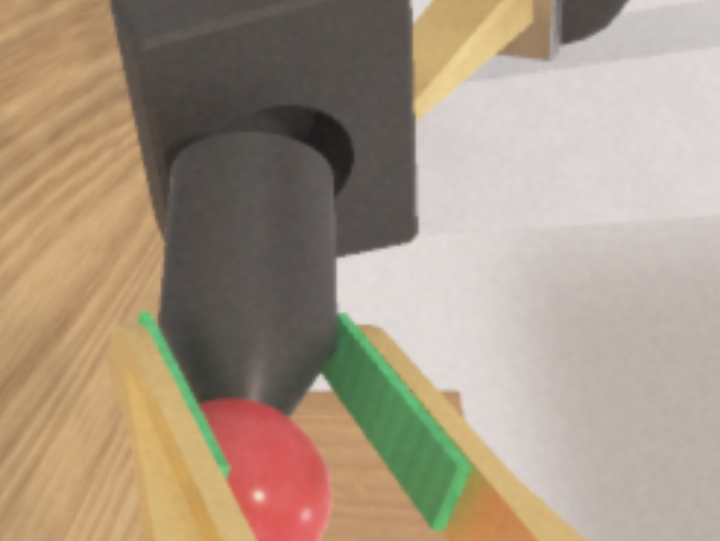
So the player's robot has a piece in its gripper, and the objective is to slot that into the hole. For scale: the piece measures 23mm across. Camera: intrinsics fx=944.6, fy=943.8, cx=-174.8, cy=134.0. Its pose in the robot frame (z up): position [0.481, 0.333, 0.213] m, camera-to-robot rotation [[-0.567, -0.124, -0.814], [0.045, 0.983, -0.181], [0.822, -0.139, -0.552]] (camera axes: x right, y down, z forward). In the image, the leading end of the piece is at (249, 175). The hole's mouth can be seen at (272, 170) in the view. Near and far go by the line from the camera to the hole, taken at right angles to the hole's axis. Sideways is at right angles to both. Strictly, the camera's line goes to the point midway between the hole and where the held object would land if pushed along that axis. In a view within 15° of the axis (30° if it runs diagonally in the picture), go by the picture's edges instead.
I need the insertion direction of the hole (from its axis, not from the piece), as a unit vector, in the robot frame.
[-0.65, -0.68, -0.35]

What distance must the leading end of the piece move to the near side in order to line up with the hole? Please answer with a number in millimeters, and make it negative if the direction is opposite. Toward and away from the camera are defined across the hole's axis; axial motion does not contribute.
-7.3

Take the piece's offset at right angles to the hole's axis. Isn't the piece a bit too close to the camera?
Yes

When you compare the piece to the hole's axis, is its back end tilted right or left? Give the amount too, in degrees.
left, 23.2 deg

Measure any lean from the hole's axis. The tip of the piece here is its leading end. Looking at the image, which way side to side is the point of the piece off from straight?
Right

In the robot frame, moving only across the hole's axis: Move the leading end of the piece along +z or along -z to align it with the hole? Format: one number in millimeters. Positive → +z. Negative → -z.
4.3

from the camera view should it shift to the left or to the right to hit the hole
to the right

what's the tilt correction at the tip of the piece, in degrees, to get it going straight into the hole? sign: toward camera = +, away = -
-9.6°

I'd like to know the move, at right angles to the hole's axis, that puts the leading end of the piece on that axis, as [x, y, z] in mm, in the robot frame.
[-5.9, 3.5, 4.3]
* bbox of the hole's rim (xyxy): [193, 105, 353, 230]
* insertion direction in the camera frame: [0.05, -0.54, 0.84]
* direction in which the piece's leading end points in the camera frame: [0.28, -0.78, 0.56]
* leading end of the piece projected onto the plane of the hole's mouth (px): (234, 149)
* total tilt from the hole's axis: 25.0 deg
